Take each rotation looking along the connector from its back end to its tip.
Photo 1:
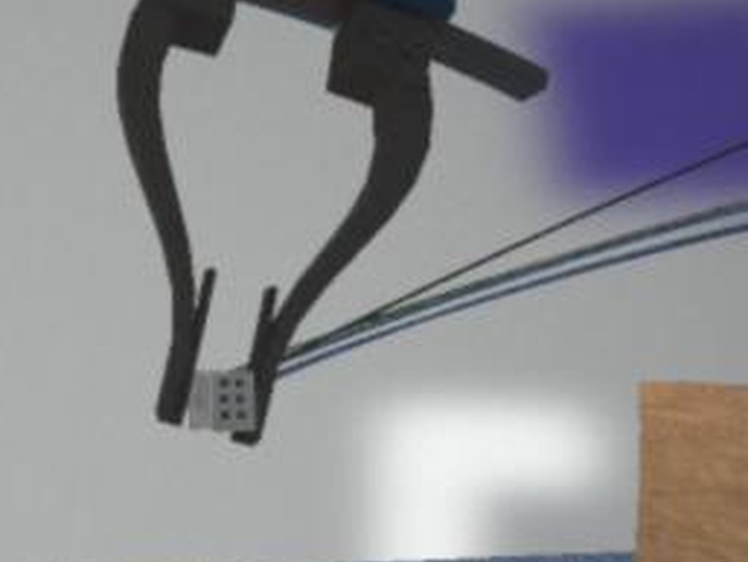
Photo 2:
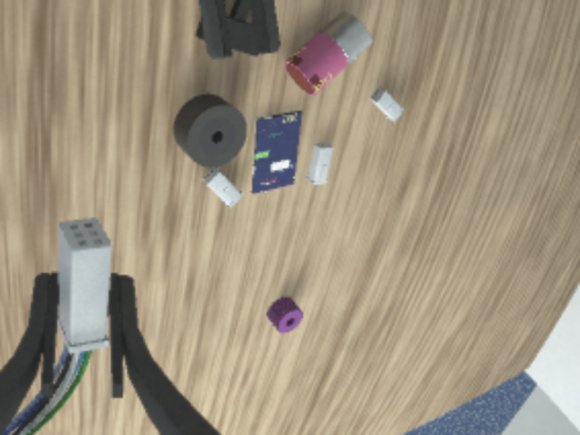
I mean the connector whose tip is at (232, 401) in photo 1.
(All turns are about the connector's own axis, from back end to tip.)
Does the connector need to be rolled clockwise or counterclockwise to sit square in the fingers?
counterclockwise
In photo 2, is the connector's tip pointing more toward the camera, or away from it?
toward
